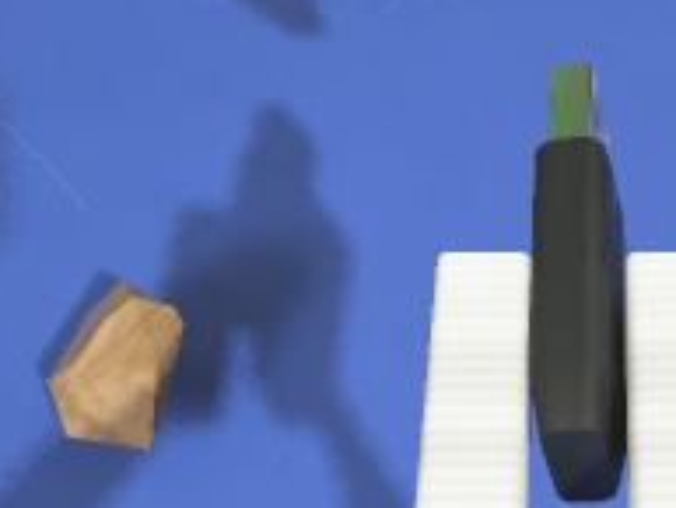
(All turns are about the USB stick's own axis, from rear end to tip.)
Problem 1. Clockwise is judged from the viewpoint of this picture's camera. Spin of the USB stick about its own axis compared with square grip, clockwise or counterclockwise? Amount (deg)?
Counterclockwise, 10°
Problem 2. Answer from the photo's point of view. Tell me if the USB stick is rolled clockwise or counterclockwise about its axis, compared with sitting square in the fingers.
Counterclockwise
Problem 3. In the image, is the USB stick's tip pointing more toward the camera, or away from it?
Away
